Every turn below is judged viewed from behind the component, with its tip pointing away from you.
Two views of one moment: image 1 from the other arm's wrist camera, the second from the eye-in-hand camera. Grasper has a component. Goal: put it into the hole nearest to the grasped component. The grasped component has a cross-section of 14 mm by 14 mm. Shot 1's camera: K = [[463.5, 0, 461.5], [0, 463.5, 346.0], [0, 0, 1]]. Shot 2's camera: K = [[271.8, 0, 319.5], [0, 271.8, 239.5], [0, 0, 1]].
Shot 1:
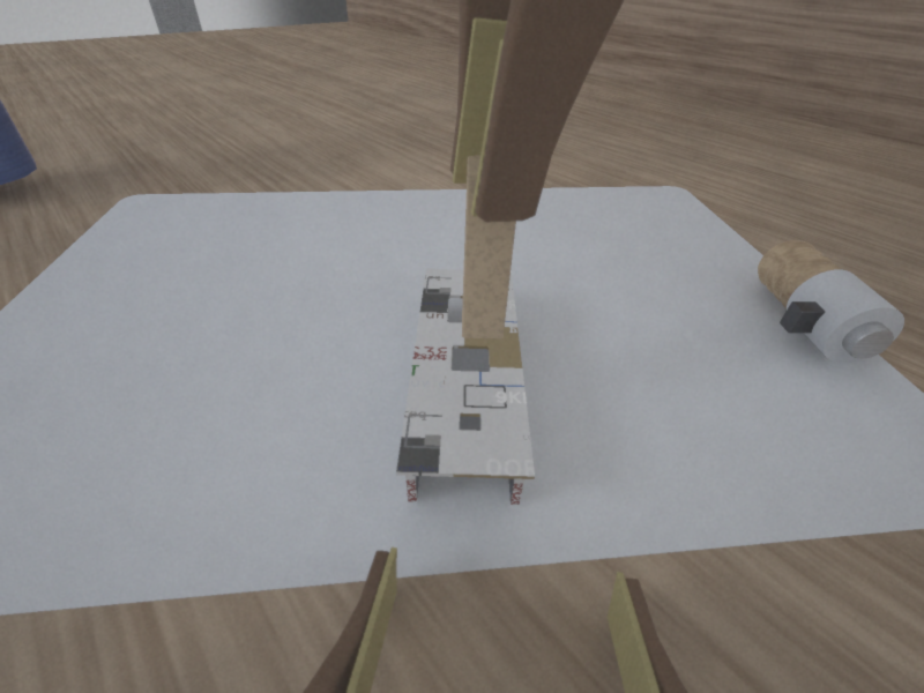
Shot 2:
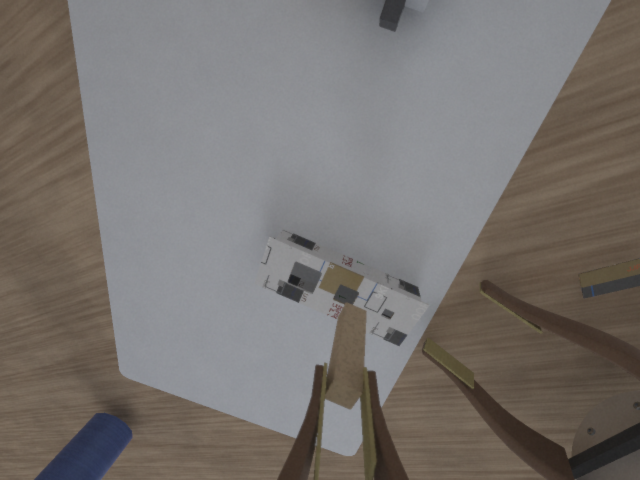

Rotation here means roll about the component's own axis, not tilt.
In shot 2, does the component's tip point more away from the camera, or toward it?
Away

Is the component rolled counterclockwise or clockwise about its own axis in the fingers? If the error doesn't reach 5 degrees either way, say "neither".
Clockwise

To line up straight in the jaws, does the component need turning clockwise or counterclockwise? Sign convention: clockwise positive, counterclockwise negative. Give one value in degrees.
-18
